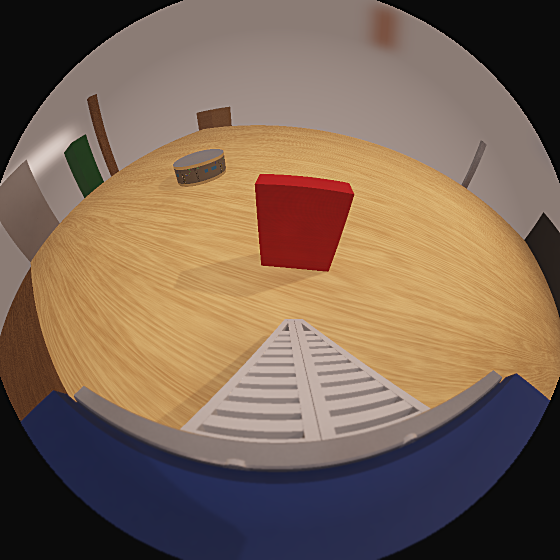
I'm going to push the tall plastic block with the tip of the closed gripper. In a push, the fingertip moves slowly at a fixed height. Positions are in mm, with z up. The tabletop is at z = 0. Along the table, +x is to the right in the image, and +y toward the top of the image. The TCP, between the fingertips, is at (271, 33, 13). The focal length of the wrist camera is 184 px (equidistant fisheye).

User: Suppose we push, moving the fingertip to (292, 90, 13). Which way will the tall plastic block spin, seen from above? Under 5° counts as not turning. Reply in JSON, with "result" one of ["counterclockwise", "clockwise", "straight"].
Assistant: {"result": "counterclockwise"}

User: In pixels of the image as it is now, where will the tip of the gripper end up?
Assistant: (316, 250)

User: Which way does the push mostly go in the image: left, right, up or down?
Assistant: up

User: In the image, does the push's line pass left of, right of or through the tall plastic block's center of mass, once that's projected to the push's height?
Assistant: Right of it
